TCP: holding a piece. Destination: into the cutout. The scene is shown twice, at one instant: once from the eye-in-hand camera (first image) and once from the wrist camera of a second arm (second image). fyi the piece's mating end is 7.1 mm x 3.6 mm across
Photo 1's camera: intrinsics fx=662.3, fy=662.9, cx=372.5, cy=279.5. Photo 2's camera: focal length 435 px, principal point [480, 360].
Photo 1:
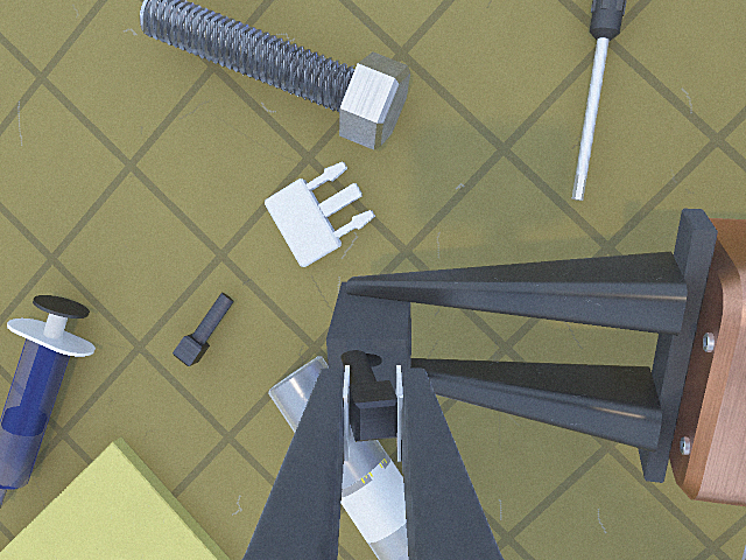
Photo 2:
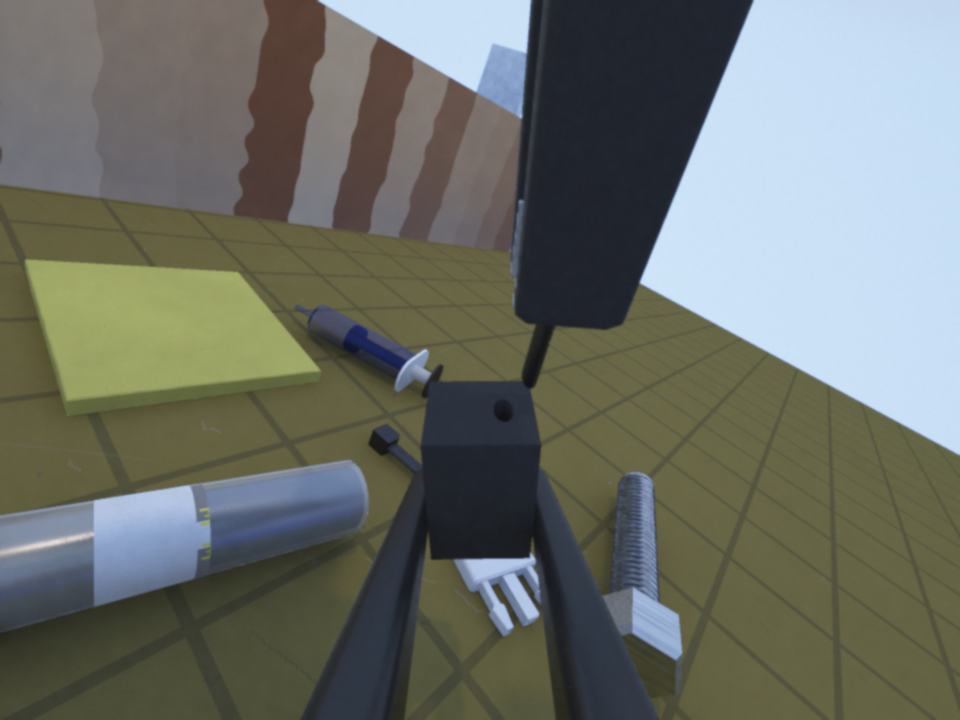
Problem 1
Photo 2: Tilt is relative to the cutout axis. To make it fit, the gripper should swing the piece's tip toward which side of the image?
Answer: Right
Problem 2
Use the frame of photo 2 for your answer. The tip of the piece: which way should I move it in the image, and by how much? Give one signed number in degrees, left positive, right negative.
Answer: -8.5°
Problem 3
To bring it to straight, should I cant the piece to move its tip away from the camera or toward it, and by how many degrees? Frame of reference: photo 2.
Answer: Tip toward the camera, 14.2°
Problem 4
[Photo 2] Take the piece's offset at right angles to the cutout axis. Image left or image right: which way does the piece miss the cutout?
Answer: Image right
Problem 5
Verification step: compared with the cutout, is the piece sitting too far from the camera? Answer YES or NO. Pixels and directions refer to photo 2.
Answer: YES
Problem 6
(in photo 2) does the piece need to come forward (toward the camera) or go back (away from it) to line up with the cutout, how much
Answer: forward, 4.0 mm
